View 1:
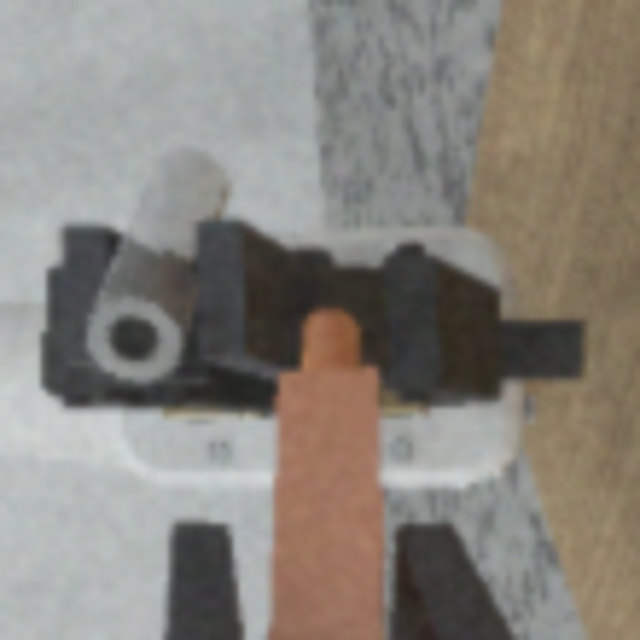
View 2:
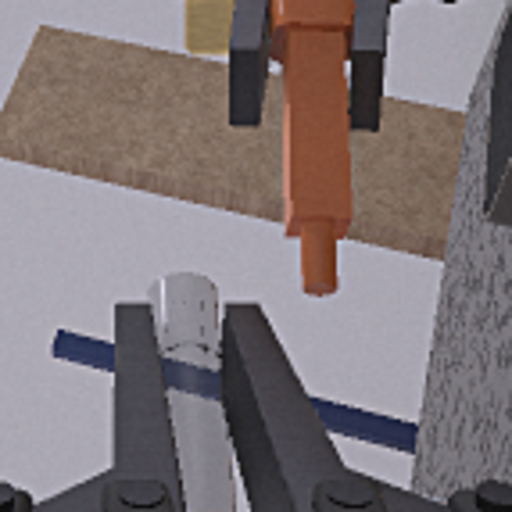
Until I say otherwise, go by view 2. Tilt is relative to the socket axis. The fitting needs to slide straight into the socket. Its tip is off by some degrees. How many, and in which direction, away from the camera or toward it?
8.9 degrees, away from the camera.
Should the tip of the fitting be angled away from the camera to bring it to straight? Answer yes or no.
no
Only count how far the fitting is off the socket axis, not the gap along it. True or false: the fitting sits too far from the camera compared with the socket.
True
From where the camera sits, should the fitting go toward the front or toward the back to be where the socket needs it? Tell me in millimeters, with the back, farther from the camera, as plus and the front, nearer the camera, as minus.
-5.8 mm
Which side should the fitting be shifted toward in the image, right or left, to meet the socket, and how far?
Left, 21.9 mm
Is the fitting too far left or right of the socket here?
right
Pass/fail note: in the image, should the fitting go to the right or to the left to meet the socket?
To the left
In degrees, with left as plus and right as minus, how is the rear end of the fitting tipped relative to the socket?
-6.0°
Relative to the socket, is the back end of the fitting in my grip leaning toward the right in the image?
Yes
